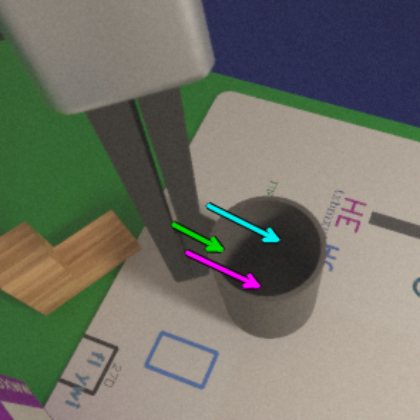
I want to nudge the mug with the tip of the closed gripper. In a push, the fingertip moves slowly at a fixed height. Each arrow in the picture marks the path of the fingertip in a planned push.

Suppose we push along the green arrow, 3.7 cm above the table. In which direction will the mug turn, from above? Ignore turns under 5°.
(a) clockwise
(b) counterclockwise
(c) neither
c
